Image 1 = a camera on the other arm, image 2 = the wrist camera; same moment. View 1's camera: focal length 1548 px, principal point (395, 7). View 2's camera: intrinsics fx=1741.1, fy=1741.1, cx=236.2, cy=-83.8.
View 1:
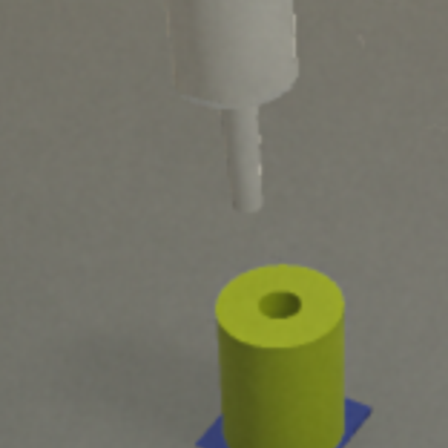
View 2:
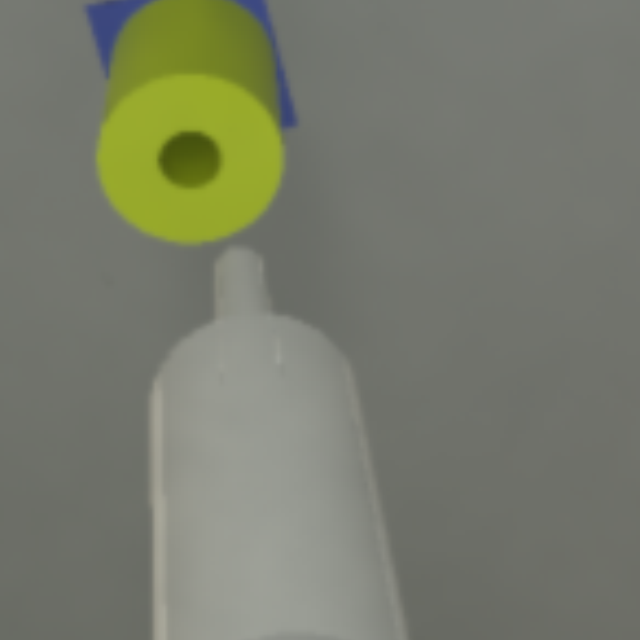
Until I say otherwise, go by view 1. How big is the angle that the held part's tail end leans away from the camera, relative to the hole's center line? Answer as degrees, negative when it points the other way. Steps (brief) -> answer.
Tip at (247, 203)
20 mm back along its center line: (234, 58)
If it were straight, that would be at (240, 56)
The difference has a component of 2.1 px toward the camera
At about 4.59 px/mm, that's 2.1 / 4.59 = 0.5 mm
Its tail end leans asin(0.5 / 20) = 1° that way, so its tip points away from the camera
Answer: -1

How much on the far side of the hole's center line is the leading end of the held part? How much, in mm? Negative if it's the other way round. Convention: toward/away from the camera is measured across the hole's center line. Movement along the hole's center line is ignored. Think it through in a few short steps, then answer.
View 1: tip at (247, 203), hole at (279, 304)
View 2: tip at (239, 267), hole at (190, 159)
Let g be the gap along the axis, d the offset away from view 1's camera, and s the offset to the right in view 1
s ≈ -3.4 mm
In view 1 it looks 11.8 mm out along the axis: 0.77 g + 0.64 d + 0.01 s = 11.8
In view 2 it looks 4.0 mm across the axis (right is positive): -0.65 d - 0.76 s = 4.0
Solving: g = 17.2 mm, d = -2.2 mm
Answer: -2.2

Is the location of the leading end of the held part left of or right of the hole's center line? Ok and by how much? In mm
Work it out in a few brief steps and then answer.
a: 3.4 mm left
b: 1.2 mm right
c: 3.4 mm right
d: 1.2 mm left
Tip at (247, 203), hole at (279, 304)
Gap along the axis ≈ 17.1 mm
Pushed straight in, it lands at (252, 317)
Its miss has a component of 28.0 px left
Scale that way ≈ 8.17 px/mm
Offset = 28.0 / 8.17 = 3.4 mm
Answer: a
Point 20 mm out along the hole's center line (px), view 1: (275, 171)
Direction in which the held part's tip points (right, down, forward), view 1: [0.02, 0.86, 0.50]
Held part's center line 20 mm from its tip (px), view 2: (256, 422)
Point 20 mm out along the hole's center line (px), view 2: (186, 278)
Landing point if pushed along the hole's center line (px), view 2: (237, 167)
